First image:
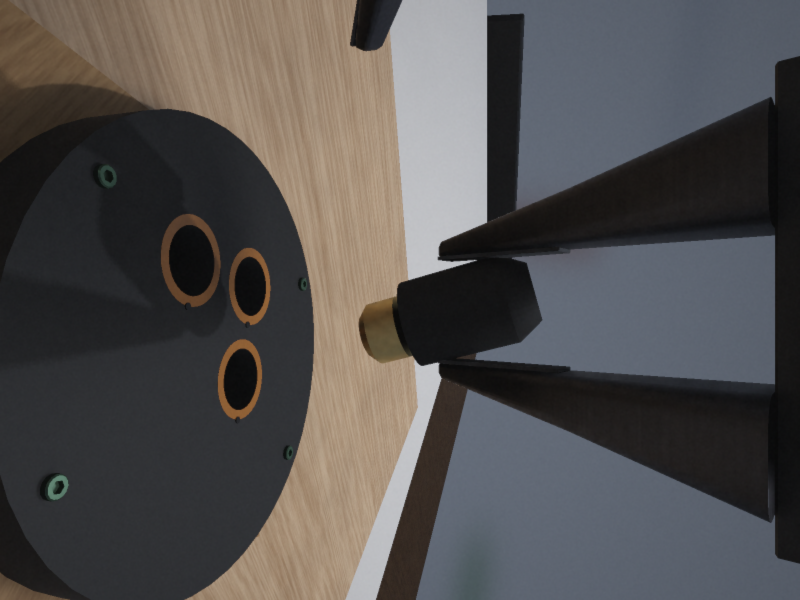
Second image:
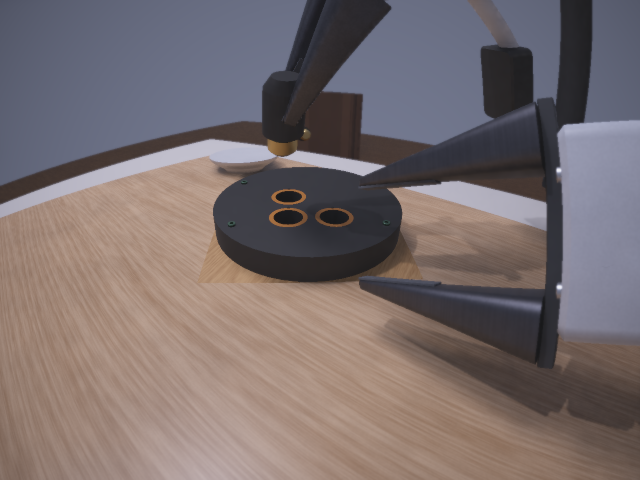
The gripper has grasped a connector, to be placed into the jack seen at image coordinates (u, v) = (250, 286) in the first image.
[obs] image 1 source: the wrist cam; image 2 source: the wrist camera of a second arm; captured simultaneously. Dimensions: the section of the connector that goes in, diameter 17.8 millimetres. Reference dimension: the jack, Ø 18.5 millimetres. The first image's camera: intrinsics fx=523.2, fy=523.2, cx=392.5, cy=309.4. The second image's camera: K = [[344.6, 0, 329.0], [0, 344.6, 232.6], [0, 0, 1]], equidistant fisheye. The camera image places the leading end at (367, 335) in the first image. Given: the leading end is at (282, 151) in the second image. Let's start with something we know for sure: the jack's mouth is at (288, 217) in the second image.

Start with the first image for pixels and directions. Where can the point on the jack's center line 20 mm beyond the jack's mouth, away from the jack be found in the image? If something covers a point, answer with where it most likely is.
(310, 285)
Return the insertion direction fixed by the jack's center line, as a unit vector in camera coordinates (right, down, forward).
[-0.96, 0.00, 0.27]
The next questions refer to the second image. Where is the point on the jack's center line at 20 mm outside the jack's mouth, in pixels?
(287, 187)
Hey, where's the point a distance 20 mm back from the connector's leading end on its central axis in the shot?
(283, 122)
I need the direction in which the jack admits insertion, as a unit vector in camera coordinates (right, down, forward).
[-0.05, 0.85, 0.53]
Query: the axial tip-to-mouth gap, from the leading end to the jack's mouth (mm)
38
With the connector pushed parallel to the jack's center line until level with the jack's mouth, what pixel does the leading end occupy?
(283, 206)
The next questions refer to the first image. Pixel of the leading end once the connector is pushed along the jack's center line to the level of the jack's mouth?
(252, 334)
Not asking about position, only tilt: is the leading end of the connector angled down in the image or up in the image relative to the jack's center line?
Down
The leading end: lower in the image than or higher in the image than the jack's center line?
Lower
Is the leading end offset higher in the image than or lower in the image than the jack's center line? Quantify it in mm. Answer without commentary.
15 mm lower
